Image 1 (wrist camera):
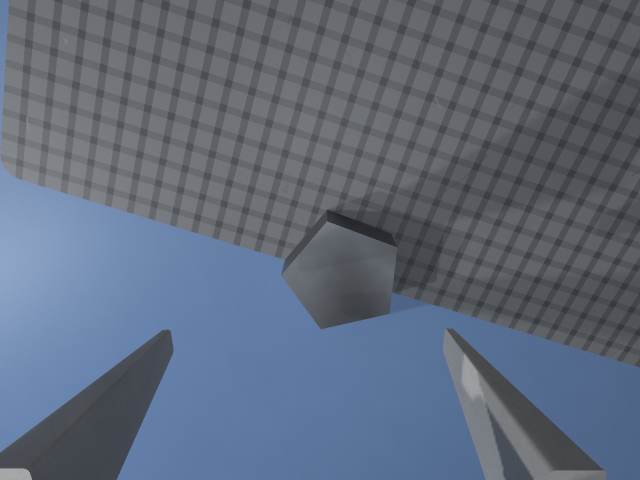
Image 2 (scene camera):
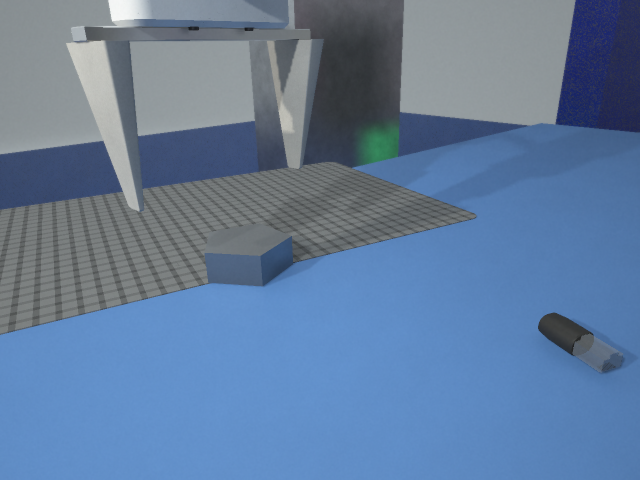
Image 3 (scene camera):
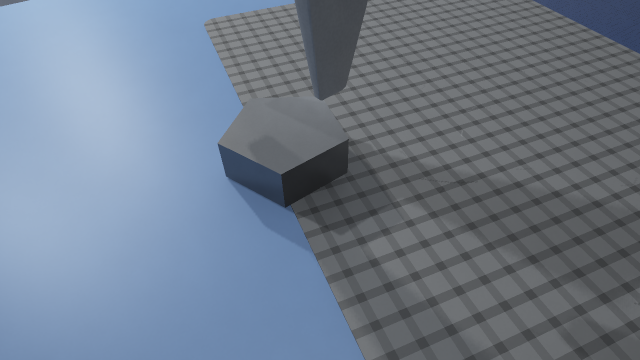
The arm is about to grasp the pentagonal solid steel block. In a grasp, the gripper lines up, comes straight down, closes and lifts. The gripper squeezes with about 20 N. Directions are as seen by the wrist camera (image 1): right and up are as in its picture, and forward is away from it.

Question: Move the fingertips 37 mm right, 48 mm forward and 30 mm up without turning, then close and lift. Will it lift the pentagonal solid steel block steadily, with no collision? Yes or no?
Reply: Yes

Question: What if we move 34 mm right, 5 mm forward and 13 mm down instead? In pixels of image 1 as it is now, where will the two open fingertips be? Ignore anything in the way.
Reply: (257, 369) and (522, 368)

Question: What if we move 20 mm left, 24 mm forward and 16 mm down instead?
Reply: (147, 363) and (383, 362)

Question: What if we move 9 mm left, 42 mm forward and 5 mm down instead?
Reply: (183, 330) and (400, 329)

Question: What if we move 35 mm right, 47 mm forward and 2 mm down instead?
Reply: (271, 322) and (485, 321)
